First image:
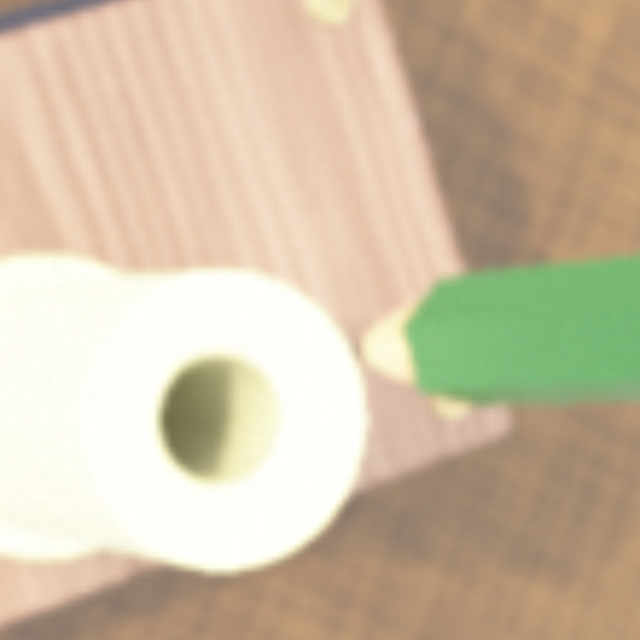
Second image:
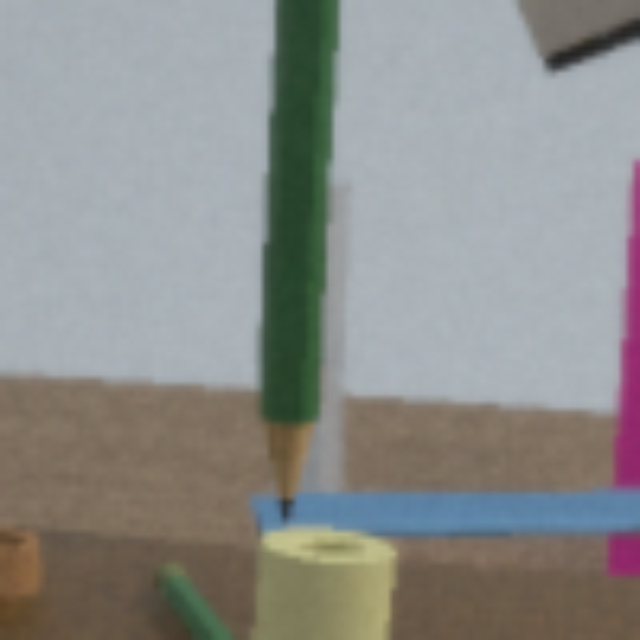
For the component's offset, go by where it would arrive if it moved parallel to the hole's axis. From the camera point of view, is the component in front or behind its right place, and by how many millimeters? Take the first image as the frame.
Behind, 8 mm
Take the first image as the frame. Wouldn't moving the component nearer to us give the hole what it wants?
Yes
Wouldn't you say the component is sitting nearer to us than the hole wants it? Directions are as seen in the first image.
No
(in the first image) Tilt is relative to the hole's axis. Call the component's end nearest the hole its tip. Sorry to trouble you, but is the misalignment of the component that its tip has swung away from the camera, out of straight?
No
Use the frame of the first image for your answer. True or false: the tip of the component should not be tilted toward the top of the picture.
False
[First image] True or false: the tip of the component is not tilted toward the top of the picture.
True
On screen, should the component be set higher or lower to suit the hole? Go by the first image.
lower
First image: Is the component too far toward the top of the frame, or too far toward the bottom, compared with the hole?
Too far toward the top
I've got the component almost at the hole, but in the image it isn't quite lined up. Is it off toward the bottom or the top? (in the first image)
top
